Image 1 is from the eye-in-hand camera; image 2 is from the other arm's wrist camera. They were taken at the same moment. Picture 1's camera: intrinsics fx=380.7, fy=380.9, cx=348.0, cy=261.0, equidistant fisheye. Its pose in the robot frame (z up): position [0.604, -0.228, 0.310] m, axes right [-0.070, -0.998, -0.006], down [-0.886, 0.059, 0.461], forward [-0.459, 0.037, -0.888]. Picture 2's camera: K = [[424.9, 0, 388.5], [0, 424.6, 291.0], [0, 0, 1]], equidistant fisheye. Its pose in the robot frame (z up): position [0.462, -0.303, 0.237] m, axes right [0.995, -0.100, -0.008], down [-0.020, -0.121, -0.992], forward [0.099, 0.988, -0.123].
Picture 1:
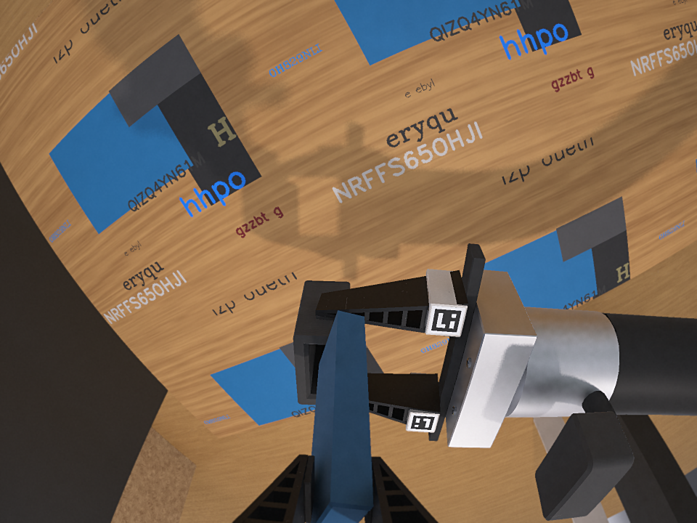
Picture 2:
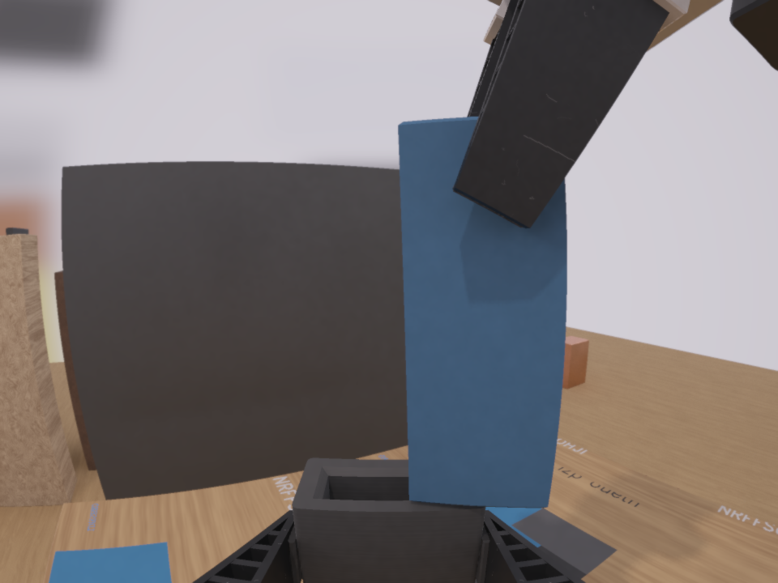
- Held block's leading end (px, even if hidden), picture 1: [340, 340]
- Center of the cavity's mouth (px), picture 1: [321, 373]
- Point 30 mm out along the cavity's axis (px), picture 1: [317, 419]
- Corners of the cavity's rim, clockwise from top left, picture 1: [307, 346], [335, 347], [334, 397], [310, 396]
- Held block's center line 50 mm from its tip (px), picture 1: [338, 428]
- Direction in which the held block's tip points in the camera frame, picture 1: [0.00, -0.49, 0.87]
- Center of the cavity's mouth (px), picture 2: [389, 483]
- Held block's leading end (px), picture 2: [479, 494]
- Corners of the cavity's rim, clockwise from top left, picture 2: [327, 470], [450, 470], [456, 494], [321, 494]
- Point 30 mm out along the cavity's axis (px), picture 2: [389, 380]
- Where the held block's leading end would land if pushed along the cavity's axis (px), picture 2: [479, 498]
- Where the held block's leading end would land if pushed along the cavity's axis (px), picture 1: [340, 338]

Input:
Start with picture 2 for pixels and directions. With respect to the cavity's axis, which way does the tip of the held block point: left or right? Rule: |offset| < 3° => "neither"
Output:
neither

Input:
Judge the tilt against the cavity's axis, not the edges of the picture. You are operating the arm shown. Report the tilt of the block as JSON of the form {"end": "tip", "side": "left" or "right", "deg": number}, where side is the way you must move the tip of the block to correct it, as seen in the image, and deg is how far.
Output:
{"end": "tip", "side": "left", "deg": 2.0}

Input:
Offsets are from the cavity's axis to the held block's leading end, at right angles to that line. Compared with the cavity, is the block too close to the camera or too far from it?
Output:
Too close

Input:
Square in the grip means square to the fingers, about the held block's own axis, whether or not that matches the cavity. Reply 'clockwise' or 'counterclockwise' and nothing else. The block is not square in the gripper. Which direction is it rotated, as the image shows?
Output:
clockwise

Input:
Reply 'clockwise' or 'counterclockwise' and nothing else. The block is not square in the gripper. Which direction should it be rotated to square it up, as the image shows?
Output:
counterclockwise

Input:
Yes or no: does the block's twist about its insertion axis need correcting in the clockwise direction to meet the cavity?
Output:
No

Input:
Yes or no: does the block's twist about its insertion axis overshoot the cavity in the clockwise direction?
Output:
Yes
